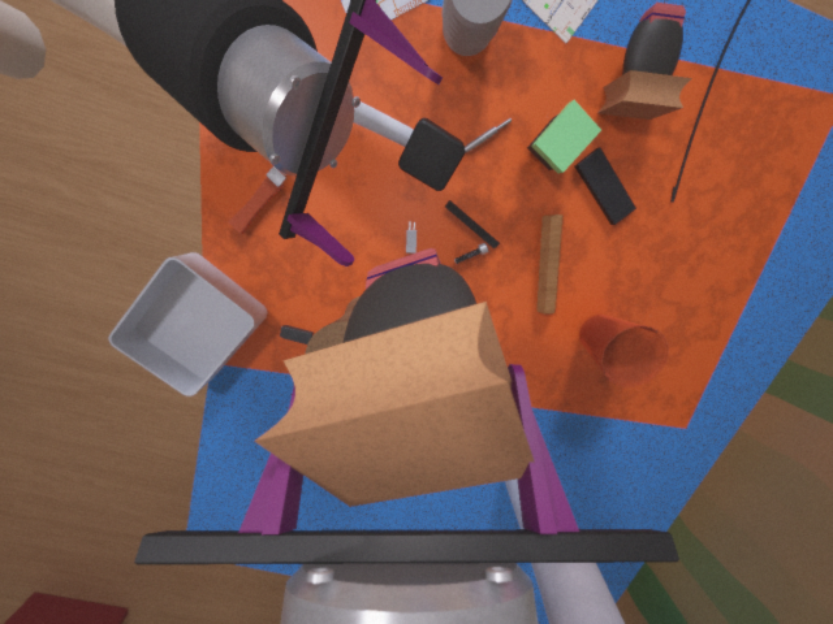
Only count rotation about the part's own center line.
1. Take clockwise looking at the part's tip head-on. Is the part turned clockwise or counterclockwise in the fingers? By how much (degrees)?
Clockwise, 21.9°
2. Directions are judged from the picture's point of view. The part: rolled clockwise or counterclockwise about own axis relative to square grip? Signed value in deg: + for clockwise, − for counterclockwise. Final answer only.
-21.9
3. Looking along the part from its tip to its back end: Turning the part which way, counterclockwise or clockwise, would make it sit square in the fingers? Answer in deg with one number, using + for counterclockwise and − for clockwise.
21.9
